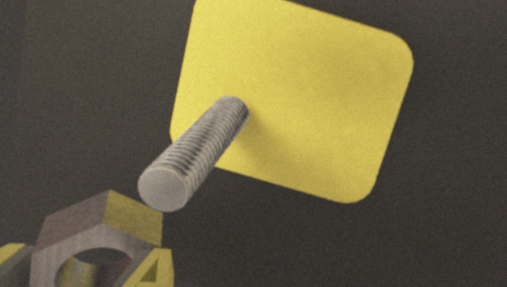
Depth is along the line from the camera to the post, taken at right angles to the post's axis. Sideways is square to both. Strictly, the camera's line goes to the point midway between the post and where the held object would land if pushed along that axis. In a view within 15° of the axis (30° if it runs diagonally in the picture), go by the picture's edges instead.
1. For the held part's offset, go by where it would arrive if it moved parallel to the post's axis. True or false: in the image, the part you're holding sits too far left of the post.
True
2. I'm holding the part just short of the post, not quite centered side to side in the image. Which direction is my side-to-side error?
Leftward.
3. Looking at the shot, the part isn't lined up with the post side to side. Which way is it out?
Left
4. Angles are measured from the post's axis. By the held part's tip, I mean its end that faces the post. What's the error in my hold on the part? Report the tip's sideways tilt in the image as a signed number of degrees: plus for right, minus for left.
-21°
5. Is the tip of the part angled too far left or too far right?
Too far left
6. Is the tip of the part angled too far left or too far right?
Too far left
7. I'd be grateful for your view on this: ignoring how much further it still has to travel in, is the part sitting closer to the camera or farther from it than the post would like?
farther
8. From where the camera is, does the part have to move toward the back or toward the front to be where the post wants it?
front
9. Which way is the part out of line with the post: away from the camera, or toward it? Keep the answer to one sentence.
It is out of line away from the camera.
